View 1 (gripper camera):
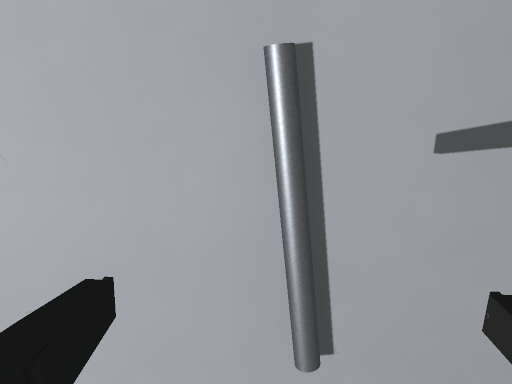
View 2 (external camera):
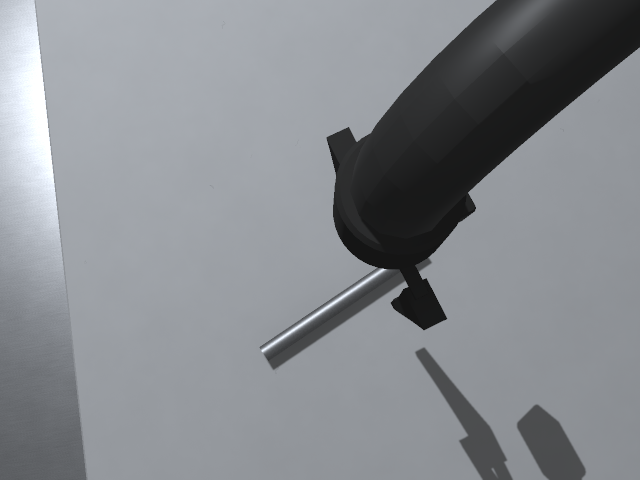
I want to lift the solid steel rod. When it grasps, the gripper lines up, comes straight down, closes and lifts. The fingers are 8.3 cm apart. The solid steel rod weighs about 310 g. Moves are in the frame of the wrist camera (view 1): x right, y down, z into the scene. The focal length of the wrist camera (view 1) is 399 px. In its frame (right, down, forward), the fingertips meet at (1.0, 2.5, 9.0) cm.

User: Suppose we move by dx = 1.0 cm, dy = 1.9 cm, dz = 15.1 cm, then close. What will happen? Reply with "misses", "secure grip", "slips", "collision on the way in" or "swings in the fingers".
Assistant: secure grip

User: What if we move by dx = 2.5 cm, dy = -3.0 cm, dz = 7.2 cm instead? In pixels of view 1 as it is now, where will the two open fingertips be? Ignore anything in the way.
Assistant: (240, 176) and (445, 183)

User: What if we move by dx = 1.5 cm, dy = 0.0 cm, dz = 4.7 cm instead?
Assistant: (208, 260) and (451, 269)
